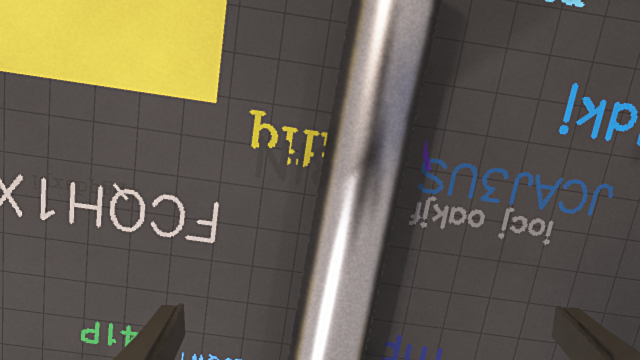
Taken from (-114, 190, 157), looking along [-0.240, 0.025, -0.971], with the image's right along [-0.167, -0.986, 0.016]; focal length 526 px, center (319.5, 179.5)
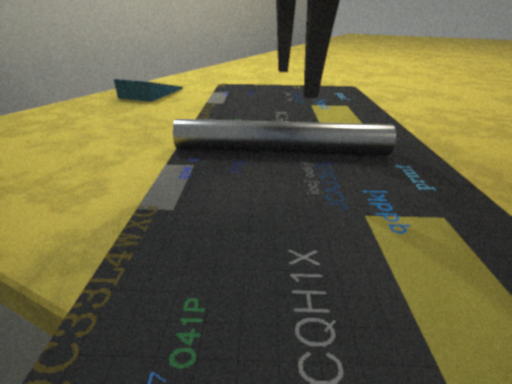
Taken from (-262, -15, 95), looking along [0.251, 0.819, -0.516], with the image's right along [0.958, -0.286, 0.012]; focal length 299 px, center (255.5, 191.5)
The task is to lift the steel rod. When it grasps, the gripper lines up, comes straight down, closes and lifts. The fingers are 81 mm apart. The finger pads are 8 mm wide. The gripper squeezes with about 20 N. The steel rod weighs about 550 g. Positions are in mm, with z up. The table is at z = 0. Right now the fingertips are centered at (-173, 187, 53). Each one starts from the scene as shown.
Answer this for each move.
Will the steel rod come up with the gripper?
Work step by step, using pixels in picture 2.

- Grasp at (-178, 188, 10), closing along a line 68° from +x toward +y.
Open fingertips: (282, 162) and (284, 123)
Their height above the table: 10 mm
Way in: clear.
The fingers overlap it by 13 mm from their tips.
Width at the pads: 23 mm
Once gripped, the pads press on it head-on.
Weight: about 550 g
Center of mass: (281, 136), 2 mm horizontally from the middle of where it's gripped
The pads can hold that.
Answer: Yes.

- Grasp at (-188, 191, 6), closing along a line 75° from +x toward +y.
Open fingertips: (267, 128) and (273, 168)
Their height above the table: 6 mm
Way in: clear.
The fingers overlap it by 18 mm from their tips.
Width at the pads: 23 mm
Once gripped, the pads press on it head-on.
Weight: about 550 g
Center of mass: (281, 136), 9 mm horizontally from the middle of where it's gripped
The pads can hold that.
Answer: Yes.
